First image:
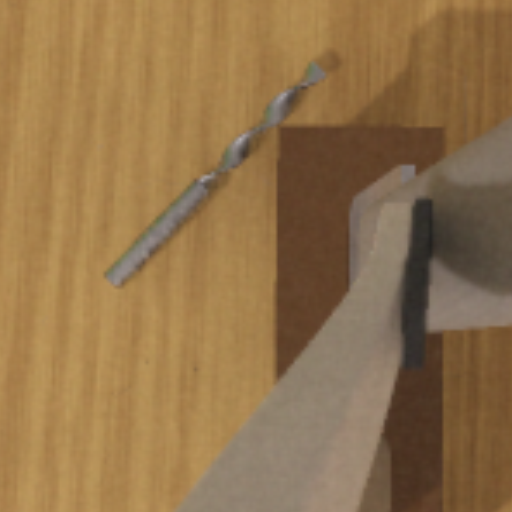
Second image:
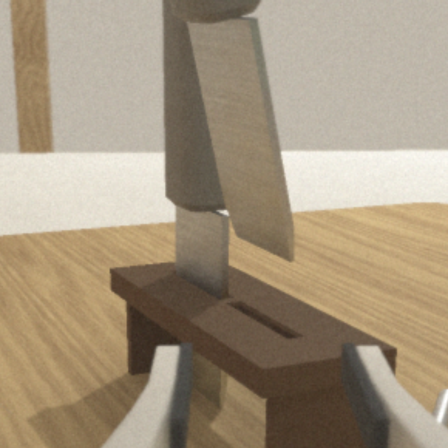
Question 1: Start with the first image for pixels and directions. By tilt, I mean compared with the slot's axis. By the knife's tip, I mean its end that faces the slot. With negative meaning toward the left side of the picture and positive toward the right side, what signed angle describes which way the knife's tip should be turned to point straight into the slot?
+14°
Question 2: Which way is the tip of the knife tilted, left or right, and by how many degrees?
Left, 14 degrees
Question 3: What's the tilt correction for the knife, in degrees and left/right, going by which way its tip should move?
14° right
